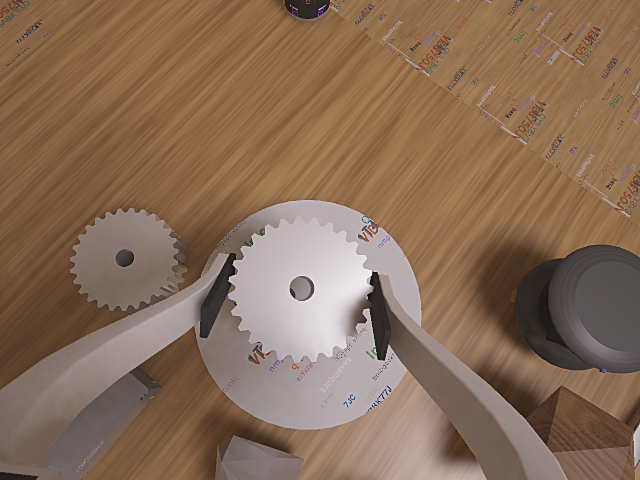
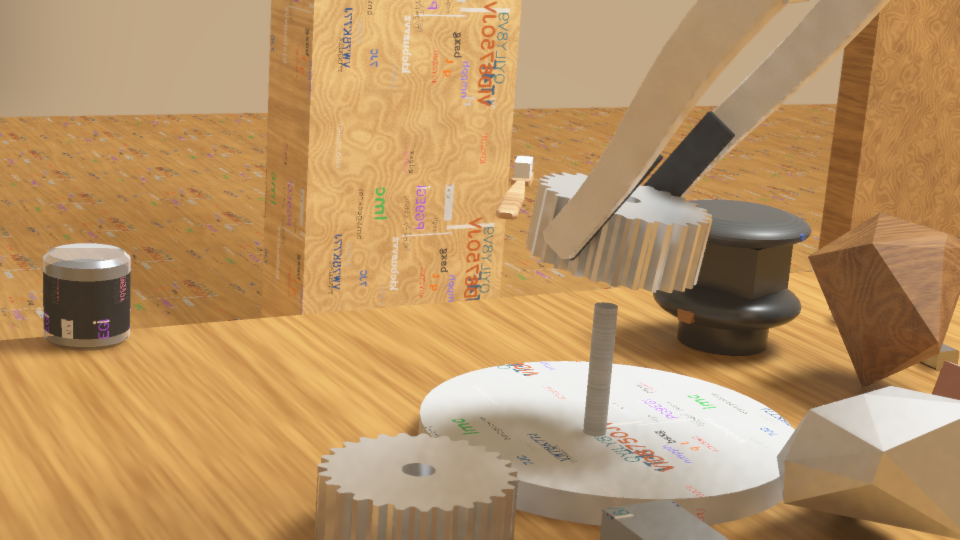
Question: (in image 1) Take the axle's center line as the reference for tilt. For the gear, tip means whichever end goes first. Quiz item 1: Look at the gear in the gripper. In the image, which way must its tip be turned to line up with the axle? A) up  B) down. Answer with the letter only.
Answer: B

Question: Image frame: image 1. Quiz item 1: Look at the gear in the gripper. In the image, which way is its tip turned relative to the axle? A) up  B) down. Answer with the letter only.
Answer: A

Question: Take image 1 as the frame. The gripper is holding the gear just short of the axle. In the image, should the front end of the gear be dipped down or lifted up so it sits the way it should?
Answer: down

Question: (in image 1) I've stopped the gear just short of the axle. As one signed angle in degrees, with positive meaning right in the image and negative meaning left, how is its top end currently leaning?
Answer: 2°

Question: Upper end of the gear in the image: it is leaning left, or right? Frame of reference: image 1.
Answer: right

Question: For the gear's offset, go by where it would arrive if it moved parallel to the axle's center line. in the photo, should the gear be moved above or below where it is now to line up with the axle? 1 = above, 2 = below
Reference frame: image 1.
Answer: 2

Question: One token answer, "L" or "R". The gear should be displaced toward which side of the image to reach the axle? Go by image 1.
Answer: L

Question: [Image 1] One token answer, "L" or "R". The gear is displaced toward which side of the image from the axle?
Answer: R

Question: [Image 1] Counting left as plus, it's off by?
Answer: -5.1 mm
